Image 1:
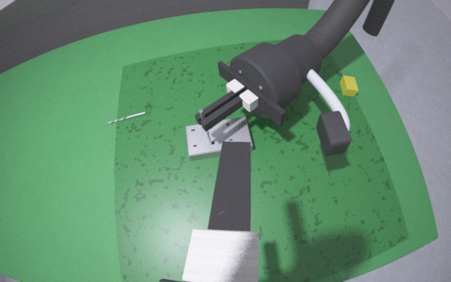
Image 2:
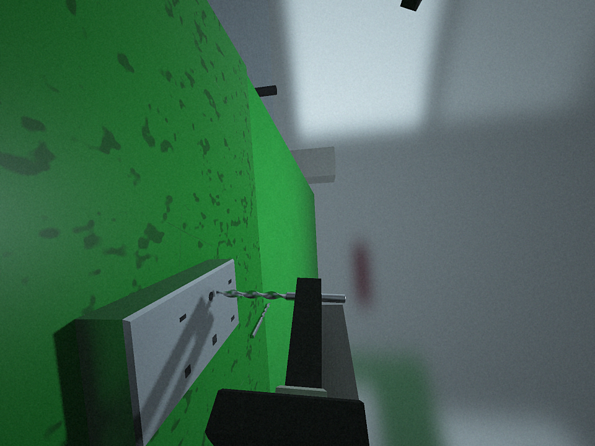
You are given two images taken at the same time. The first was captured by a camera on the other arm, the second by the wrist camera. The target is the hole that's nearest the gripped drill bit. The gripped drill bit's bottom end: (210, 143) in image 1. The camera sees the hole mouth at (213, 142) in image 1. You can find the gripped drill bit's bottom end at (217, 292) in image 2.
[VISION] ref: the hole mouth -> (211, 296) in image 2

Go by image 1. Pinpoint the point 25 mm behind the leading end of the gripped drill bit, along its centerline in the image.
(207, 132)
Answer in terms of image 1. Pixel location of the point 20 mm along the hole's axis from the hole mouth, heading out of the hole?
(211, 135)
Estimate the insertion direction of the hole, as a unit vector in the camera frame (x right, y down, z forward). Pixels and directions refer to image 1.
[0.04, 0.44, 0.90]
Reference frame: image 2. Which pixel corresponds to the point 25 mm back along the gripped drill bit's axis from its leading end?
(263, 295)
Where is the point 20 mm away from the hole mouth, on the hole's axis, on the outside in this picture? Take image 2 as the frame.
(248, 296)
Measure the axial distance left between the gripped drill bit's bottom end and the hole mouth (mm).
2
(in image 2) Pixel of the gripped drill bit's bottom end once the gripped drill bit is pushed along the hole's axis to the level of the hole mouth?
(214, 292)
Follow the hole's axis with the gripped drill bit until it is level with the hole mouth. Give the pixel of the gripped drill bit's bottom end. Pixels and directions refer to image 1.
(210, 143)
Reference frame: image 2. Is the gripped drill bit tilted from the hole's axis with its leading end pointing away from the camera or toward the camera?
toward
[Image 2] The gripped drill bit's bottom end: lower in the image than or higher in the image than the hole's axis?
higher
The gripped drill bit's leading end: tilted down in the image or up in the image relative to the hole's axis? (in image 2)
up
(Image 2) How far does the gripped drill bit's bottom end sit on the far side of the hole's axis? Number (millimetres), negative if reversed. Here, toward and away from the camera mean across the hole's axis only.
3
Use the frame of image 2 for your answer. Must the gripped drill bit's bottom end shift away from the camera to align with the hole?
no
